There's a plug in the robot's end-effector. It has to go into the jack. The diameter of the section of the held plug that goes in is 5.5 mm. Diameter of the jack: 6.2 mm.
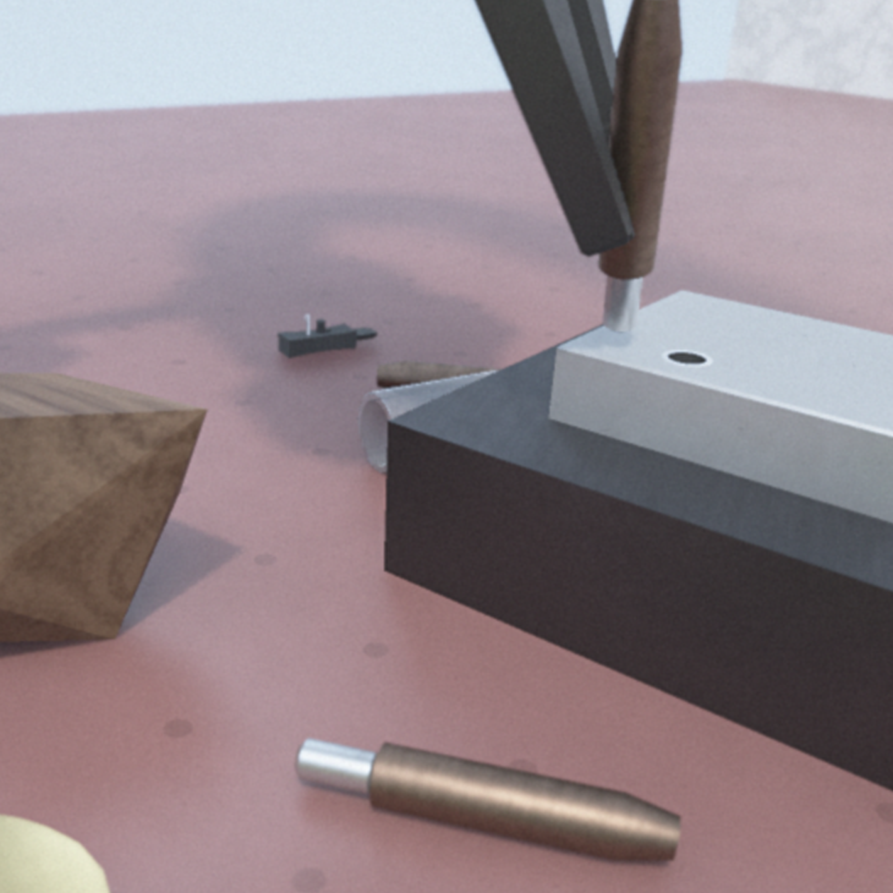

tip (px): (619, 325)
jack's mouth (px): (687, 358)
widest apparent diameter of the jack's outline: 40 px
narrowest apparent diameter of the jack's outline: 12 px
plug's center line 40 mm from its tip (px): (648, 66)
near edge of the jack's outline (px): (686, 364)
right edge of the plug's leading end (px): (631, 327)
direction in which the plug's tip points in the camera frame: [0.06, 0.65, 0.76]
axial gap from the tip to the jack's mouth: 3 mm
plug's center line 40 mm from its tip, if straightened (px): (660, 45)
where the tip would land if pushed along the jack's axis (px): (616, 345)
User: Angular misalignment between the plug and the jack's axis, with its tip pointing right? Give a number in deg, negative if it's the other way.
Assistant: 1.2
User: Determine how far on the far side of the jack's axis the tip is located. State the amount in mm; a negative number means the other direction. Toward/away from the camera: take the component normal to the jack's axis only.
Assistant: 2
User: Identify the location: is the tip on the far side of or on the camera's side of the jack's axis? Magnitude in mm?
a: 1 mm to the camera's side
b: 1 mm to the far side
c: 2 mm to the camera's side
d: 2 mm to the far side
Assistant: d
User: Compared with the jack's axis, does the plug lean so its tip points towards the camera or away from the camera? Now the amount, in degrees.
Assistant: away, 17.7°
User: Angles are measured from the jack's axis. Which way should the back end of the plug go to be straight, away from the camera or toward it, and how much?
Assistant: Away from the camera, 17.7 degrees.
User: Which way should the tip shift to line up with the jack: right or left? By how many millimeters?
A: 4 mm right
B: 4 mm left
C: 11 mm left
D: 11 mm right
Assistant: D
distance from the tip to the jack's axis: 12 mm
